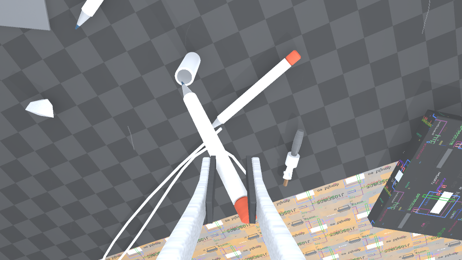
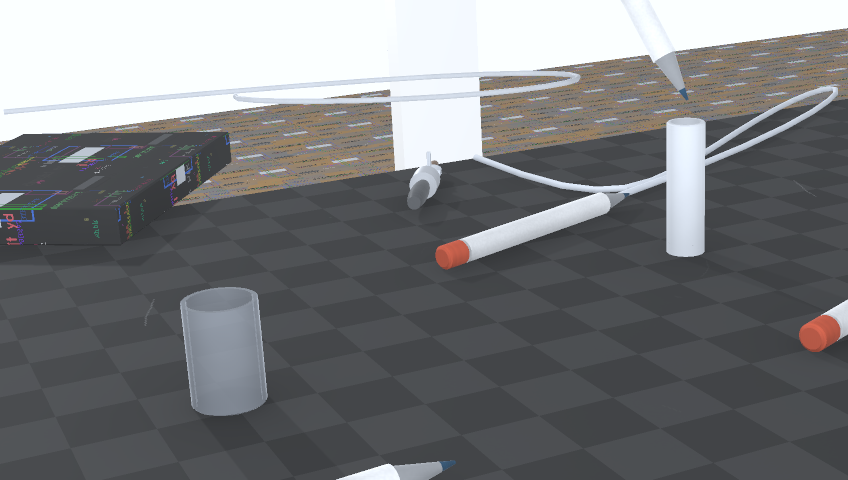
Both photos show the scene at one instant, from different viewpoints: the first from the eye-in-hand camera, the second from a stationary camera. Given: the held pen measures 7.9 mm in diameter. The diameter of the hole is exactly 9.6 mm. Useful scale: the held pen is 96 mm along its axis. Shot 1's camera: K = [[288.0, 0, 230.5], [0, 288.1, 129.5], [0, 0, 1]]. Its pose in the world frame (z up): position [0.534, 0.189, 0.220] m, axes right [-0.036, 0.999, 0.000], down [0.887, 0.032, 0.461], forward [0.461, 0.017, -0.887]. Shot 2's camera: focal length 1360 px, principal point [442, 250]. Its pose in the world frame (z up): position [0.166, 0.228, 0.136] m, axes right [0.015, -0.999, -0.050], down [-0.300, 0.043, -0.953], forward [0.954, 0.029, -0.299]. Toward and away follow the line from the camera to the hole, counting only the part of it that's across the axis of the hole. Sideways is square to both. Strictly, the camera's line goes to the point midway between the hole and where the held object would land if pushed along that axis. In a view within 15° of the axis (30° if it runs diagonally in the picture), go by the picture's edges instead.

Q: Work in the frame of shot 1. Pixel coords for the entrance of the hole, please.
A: [184, 76]
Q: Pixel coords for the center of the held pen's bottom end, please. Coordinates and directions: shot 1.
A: [181, 81]
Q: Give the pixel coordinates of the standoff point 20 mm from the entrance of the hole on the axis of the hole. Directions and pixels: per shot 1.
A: [179, 87]
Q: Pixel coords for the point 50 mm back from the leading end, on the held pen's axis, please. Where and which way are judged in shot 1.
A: [211, 140]
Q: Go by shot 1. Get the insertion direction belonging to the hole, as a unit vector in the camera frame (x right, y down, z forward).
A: [0.00, -0.46, 0.89]
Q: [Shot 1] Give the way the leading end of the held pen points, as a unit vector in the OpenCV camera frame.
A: [-0.40, -0.70, 0.59]
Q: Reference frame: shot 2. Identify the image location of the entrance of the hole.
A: [685, 121]
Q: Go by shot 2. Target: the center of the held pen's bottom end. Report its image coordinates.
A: [687, 100]
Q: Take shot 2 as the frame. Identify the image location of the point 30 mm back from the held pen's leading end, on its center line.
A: [643, 16]
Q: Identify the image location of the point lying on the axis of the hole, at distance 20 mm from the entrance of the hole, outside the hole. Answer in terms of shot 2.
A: [686, 58]
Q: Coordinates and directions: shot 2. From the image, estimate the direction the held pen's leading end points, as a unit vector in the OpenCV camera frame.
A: [0.45, 0.89, -0.08]
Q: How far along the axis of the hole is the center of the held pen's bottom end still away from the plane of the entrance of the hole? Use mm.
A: 6.6 mm
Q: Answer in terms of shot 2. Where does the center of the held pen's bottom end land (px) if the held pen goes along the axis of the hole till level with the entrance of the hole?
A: [687, 120]
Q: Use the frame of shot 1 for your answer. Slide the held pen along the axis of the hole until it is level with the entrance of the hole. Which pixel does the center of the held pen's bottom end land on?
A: [183, 78]
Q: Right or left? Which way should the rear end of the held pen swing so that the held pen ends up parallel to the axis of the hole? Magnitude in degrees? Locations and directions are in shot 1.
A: Left, 31°
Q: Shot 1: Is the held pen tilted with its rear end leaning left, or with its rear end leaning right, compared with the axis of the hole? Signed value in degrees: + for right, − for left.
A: 31
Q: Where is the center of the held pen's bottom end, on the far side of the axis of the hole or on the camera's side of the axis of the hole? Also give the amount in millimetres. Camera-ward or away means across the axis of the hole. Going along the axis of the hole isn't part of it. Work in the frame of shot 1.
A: Far side, 1.4 mm
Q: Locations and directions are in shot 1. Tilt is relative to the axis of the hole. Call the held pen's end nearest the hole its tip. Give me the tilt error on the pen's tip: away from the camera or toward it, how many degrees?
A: Toward the camera, 8°
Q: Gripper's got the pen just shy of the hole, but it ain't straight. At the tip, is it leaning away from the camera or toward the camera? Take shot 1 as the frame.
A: Toward
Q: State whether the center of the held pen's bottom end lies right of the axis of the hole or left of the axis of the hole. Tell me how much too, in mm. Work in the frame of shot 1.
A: Left, 0.1 mm
